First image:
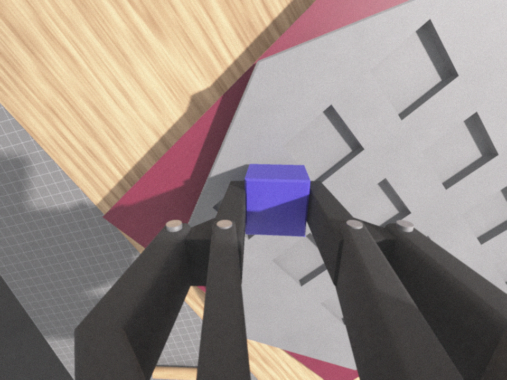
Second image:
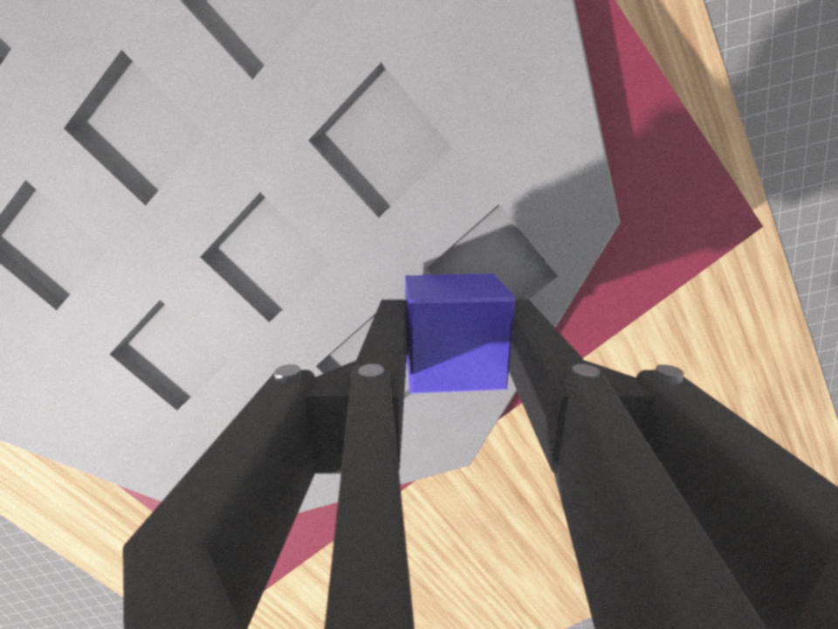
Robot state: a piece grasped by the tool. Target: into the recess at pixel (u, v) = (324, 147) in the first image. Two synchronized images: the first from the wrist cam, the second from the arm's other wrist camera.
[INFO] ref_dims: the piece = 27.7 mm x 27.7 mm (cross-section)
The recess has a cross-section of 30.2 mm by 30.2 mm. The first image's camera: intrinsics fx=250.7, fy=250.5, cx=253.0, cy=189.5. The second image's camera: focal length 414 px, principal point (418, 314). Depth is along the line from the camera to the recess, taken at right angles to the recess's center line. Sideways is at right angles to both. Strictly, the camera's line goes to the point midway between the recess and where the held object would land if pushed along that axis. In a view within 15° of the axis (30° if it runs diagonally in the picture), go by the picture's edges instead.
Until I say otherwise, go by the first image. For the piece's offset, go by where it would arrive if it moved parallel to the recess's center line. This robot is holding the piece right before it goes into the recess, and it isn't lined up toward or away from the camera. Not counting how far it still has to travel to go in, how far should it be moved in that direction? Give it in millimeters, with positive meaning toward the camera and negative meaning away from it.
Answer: +4.6 mm

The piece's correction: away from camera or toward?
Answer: Toward the camera.

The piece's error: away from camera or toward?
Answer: Away from the camera.

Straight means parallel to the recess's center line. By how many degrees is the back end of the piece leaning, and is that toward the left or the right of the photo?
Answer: 4°, toward the left.

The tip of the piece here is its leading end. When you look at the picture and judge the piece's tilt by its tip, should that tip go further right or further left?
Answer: The tip should go further left.

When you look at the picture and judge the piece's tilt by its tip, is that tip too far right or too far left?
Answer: The tip is too far right.

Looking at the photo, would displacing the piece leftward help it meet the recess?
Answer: No

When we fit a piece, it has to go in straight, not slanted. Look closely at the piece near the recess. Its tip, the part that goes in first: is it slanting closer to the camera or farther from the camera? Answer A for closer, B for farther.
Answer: B

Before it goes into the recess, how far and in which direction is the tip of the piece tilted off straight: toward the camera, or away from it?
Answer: 5° away from the camera

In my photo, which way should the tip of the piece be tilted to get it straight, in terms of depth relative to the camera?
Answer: Toward the camera
